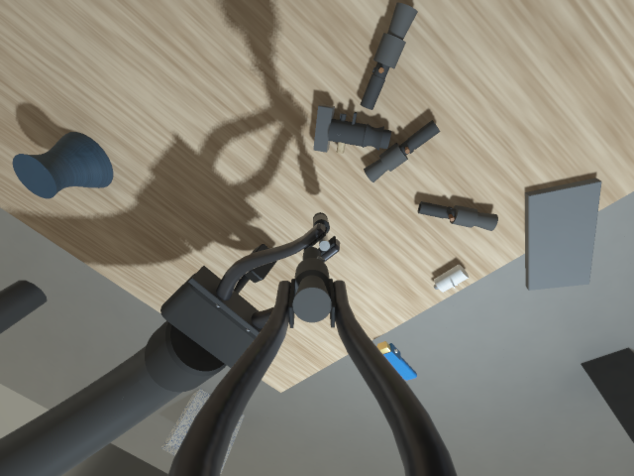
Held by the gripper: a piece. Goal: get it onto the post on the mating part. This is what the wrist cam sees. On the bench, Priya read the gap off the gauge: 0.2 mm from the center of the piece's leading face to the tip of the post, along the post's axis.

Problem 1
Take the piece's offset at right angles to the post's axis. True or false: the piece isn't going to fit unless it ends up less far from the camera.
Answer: True

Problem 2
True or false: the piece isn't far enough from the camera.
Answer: False

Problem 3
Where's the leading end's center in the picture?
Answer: (311, 255)

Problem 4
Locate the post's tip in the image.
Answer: (324, 245)

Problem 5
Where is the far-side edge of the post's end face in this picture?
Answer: (324, 250)

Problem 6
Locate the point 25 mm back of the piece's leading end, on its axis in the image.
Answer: (312, 267)

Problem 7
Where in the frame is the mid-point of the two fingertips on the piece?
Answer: (312, 288)

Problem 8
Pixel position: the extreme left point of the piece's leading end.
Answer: (303, 255)

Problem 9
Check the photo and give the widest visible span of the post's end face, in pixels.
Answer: 11 px

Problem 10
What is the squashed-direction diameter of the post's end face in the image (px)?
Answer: 10 px

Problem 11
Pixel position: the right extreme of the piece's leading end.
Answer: (320, 254)

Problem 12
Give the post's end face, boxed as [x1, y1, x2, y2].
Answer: [319, 240, 329, 250]

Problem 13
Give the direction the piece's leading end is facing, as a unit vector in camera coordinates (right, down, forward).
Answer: [-0.02, -0.25, 0.97]

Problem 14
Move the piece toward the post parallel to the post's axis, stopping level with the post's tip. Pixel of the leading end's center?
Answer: (311, 255)

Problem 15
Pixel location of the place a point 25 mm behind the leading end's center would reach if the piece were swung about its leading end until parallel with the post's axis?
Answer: (312, 267)
